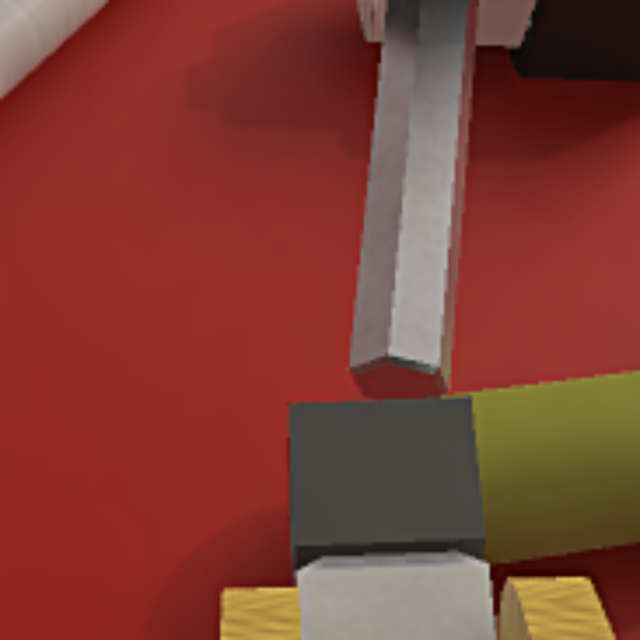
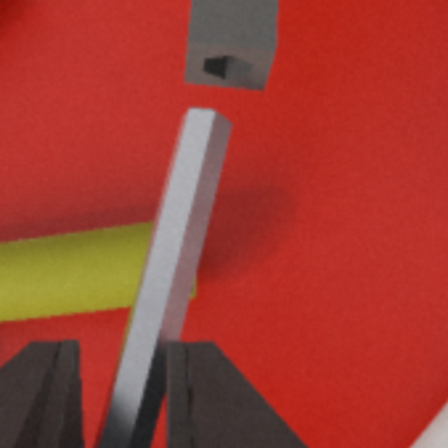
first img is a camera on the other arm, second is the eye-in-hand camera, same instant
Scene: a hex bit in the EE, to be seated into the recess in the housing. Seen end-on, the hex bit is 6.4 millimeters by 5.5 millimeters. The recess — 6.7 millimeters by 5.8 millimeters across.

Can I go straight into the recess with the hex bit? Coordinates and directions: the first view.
No. Tilt the hex bit's back end 9 degrees left, pivoting on its tip. Twist it 14 degrees counterclockwise, as seen from its back end. Shift the hex bit 1.6 mm left and 3.0 mm toward the camera. Then slide it straight in.
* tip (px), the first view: [398, 385]
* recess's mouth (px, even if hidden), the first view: [376, 446]
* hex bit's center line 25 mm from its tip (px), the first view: [428, 49]
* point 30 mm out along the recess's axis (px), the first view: [345, 35]
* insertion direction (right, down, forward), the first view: [0.04, 0.82, -0.57]
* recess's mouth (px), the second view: [227, 67]
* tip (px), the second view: [207, 117]
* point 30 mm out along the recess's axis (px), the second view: [207, 316]
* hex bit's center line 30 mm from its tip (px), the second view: [145, 359]
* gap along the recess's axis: 5.5 mm
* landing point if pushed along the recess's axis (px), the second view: [211, 76]
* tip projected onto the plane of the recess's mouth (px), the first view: [405, 468]
